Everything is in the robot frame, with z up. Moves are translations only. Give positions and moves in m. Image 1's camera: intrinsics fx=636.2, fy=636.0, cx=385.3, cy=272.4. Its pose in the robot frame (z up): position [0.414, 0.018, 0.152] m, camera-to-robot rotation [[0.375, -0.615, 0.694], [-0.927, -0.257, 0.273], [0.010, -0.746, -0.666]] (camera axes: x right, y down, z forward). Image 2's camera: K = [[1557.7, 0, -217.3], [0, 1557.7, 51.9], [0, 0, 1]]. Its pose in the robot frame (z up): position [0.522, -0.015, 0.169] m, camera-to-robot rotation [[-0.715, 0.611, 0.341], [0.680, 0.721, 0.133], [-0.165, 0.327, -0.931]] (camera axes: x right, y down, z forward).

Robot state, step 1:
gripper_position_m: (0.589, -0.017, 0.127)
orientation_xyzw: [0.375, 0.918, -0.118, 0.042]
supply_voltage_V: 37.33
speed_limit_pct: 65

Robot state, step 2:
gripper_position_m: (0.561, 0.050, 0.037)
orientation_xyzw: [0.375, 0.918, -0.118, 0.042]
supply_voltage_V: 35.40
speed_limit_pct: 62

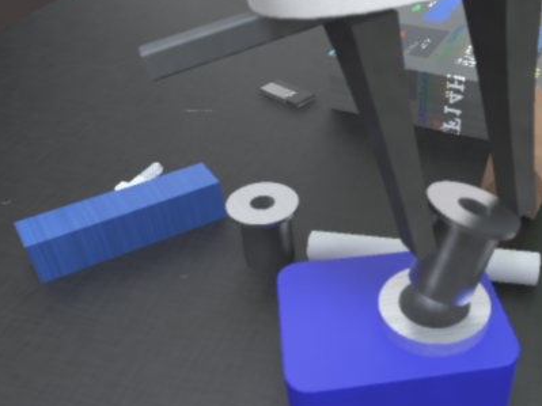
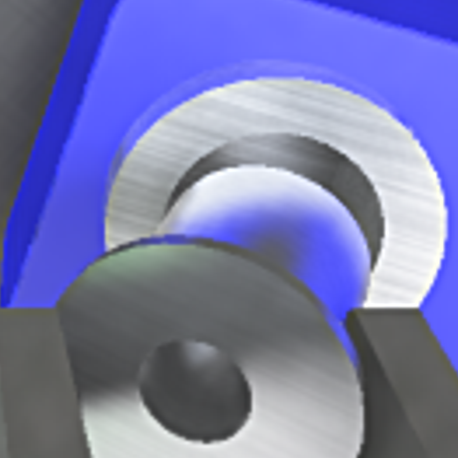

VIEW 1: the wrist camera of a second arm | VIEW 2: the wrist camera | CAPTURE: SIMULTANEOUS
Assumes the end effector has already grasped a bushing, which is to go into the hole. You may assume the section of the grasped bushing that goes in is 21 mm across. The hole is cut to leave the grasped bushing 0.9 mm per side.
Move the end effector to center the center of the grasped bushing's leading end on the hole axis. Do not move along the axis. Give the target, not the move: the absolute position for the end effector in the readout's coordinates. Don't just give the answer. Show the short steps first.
Now at (0.561, 0.050, 0.037)
Move by (-0.001, 0.001, 0.000)
x: 0.561 - 0.001 = 0.560
y: 0.050 + 0.001 = 0.051
z: 0.037 + 0.000 = 0.037
Answer: (0.560, 0.051, 0.037)

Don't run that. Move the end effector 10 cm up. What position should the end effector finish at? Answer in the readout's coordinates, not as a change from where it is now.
(0.561, 0.050, 0.137)

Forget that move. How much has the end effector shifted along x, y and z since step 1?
(-0.028, 0.067, -0.090)
